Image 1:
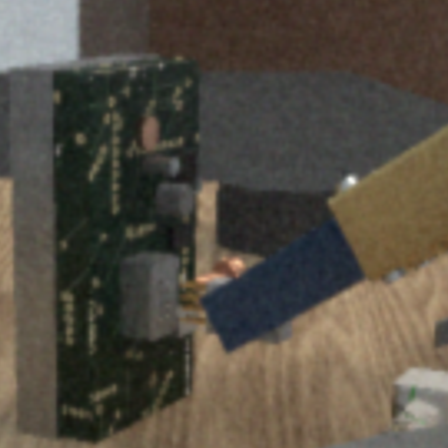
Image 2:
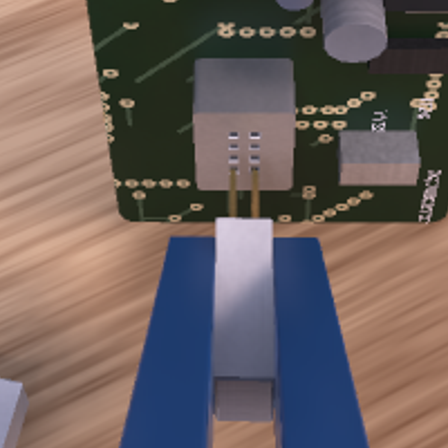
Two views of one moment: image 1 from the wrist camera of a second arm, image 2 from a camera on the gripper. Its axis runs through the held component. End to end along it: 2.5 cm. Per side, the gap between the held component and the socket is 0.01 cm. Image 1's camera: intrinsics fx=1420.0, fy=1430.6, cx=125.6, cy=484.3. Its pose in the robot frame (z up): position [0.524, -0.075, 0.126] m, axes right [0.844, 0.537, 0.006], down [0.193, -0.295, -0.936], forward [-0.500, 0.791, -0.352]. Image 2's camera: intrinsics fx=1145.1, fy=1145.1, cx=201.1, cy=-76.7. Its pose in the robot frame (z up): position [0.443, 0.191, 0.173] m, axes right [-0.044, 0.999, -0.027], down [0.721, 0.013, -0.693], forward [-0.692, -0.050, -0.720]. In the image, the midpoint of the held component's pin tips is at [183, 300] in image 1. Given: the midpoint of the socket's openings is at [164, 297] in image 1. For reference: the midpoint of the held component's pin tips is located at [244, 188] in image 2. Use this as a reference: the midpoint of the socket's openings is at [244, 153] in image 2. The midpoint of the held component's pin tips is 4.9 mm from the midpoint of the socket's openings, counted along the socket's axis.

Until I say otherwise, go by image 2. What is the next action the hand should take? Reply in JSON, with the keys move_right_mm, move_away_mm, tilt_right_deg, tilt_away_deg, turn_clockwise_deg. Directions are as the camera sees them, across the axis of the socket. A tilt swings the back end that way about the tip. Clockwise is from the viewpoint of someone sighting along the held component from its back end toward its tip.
{"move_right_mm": 0.1, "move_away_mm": 0.0, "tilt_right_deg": 0, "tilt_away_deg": 0, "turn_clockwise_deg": 0}
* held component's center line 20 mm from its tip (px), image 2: [244, 355]
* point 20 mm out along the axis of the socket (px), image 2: [245, 311]
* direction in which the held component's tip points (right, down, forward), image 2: [0.02, -0.72, 0.69]
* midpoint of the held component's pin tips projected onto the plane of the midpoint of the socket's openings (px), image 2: [243, 153]
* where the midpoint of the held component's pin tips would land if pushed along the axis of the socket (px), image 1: [164, 298]
